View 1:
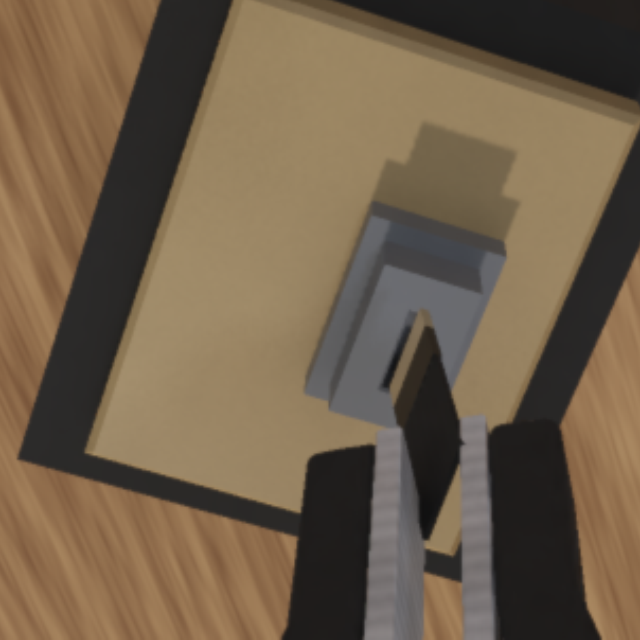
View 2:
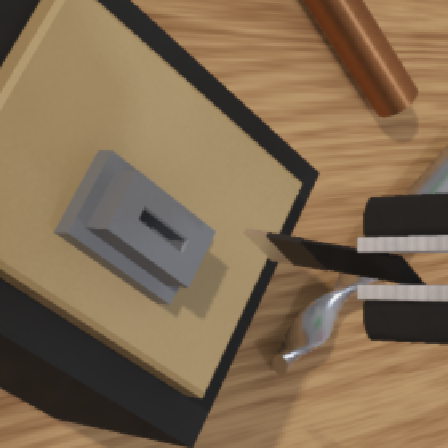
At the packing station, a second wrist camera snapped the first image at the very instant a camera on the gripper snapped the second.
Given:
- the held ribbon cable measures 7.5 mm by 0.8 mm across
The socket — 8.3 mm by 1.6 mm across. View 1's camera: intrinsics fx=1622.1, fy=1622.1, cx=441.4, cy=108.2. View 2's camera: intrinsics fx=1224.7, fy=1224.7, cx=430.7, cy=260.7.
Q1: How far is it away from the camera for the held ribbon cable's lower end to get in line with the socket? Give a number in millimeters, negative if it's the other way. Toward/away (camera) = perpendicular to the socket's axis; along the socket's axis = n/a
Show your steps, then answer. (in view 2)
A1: View 2: leading end at (259, 244), socket at (163, 230)
View 1: leading end at (409, 349), socket at (404, 353)
Let g be the gap along the axis, d the offset away from view 2's camera, and s the offset downward in view 2
s ≈ 1.5 mm
In view 2 it looks 12.8 mm out along the axis: 0.61 g + 0.8 d - 0.01 s = 12.8
In view 1 it looks -0.3 mm out along the axis: 0.5 g - 0.86 d - 0.13 s = -0.3
Solving: g = 11.8 mm, d = 7.0 mm
Answer: -7.0

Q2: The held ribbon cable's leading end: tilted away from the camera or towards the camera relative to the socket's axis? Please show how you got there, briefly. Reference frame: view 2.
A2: If it were straight, the held ribbon cable would be seen about 42° from end-on
It's seen about 49° from end-on
Its tail end leans 49 - 42 = 7° away from the camera, so its leading end points towards the camera
Answer: towards

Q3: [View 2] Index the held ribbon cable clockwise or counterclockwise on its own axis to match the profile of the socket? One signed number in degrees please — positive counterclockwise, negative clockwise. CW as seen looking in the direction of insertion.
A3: 1

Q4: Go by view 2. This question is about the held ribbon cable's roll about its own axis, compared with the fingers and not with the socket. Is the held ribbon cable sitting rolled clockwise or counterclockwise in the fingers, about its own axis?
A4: clockwise

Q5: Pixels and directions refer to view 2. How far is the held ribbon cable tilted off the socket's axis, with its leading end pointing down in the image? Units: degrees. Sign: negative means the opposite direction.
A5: -6

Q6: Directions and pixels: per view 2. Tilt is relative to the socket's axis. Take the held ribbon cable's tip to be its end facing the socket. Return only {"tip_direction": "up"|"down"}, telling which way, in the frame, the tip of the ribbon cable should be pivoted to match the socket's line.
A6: {"tip_direction": "down"}
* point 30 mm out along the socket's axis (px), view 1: (409, 554)
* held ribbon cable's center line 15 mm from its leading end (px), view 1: (427, 424)
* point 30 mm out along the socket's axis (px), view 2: (314, 235)
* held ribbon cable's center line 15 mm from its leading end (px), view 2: (344, 260)
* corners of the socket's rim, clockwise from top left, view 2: (145, 209), (186, 240), (181, 250), (140, 219)
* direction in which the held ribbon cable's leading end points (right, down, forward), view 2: [-0.82, -0.14, 0.55]
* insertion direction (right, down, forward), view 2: [-0.76, -0.04, 0.65]
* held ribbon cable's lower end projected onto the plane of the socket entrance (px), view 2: (203, 242)
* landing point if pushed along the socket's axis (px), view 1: (407, 283)

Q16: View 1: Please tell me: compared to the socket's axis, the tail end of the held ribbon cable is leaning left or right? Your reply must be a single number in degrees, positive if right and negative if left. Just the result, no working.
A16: 5
